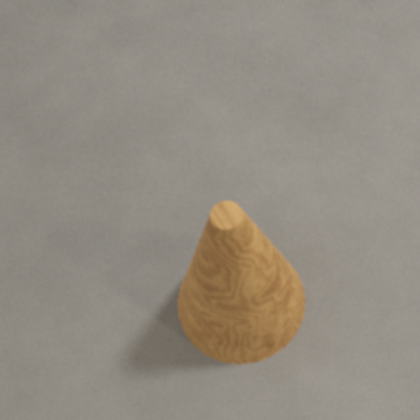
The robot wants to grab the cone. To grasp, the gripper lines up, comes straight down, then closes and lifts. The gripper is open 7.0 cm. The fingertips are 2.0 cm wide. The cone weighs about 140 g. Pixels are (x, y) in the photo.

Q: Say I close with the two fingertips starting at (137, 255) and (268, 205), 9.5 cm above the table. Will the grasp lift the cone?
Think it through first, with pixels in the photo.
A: Way in: clear.
The fingers overlap it by 2.3 cm from their tips.
Width at the pads: 2.6 cm
Once gripped, the pads press on it about 15° from head-on.
Weight: about 140 g
Center of mass: (237, 280), 0.6 cm horizontally from the middle of where it's gripped
The pads can hold that.
Answer: Yes
